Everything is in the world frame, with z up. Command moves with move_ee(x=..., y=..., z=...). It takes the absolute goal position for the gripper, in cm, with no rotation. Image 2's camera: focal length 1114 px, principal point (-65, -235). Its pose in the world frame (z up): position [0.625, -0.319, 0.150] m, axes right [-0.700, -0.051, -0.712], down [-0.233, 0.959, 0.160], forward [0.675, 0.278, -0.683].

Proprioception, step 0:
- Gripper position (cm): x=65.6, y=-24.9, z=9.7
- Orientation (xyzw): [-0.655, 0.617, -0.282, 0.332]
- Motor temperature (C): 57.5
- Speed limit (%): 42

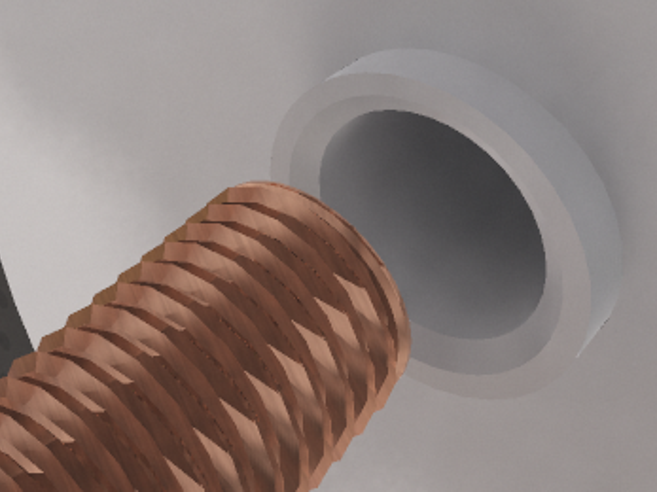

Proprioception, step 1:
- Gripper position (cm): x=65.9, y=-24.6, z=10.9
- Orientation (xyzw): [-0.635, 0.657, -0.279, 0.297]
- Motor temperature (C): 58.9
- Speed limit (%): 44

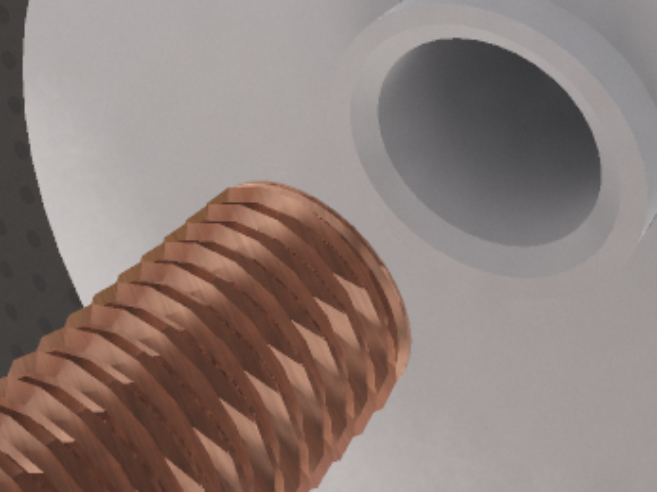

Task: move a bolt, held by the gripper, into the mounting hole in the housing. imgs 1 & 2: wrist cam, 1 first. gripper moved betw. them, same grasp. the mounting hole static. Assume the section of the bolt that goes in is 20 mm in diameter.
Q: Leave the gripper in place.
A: move_ee(x=65.9, y=-24.6, z=10.9)

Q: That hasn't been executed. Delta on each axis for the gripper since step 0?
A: x=0.3, y=0.3, z=1.2
